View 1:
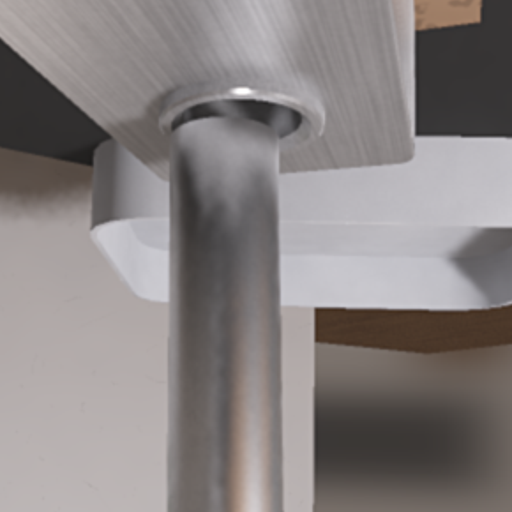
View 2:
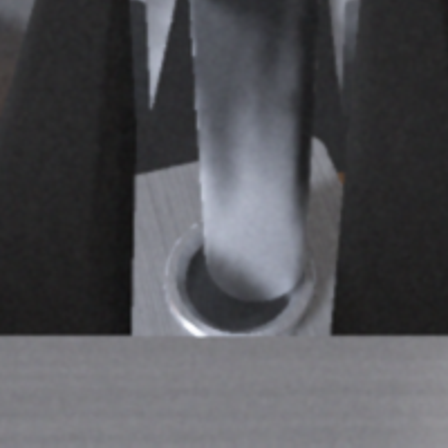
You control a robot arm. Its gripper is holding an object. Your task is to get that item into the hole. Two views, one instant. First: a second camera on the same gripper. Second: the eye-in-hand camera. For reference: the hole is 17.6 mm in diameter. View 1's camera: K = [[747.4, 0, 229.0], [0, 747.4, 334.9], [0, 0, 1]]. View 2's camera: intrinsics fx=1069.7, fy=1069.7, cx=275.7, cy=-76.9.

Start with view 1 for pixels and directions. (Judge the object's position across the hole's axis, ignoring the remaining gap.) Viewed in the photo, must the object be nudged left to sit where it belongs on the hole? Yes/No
No
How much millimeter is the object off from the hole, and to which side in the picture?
2.5 mm to the left
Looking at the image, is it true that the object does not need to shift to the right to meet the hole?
No
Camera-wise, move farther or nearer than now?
Nearer
